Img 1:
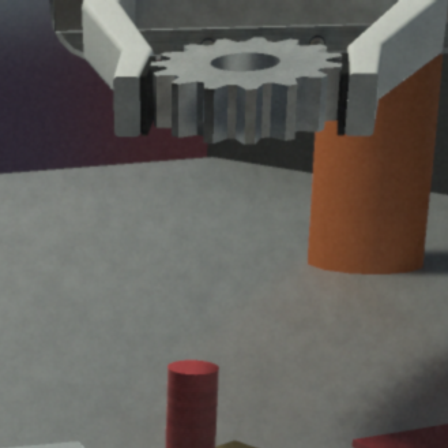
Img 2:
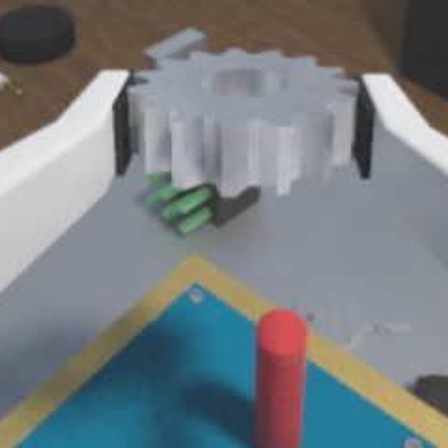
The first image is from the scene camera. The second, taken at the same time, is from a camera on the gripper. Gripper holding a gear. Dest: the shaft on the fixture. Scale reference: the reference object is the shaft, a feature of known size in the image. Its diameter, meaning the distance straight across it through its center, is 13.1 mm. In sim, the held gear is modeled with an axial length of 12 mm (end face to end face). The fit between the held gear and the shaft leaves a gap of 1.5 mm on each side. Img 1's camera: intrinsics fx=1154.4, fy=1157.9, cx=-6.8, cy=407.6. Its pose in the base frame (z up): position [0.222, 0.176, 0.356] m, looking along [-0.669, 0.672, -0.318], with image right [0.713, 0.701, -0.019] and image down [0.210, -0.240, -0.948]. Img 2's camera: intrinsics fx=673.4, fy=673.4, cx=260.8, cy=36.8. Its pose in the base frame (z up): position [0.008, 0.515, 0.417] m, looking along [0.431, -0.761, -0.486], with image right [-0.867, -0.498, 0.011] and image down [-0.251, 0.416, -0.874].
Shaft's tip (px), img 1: (193, 367)
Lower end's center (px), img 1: (243, 113)
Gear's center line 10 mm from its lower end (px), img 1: (244, 72)
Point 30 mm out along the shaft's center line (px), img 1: (197, 251)
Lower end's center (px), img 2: (243, 141)
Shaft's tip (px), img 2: (281, 330)
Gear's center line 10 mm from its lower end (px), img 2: (243, 94)
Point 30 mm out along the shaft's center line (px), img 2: (285, 244)
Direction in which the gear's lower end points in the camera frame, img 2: [-0.02, 0.96, 0.28]
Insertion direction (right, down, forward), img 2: [-0.01, 0.87, 0.49]
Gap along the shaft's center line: 63 mm
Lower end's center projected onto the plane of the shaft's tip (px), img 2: (243, 346)
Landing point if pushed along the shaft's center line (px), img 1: (231, 364)

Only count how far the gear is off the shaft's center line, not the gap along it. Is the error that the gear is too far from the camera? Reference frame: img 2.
No

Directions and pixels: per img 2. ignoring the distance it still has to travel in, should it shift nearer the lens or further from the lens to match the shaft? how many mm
further from the lens, 5 mm

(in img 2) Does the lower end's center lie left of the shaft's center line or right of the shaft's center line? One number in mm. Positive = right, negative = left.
-9

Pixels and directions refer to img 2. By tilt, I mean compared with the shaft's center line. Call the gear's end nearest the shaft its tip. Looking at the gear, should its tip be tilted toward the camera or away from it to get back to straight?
away

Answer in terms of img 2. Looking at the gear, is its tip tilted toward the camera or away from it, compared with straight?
toward

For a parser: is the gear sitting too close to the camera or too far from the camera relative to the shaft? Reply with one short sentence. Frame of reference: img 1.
It is too far from the camera.

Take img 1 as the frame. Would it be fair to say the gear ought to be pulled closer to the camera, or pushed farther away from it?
pulled

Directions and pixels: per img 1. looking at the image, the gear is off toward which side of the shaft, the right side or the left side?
the right side

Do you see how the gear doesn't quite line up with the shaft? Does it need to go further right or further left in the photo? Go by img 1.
It needs to go further left.
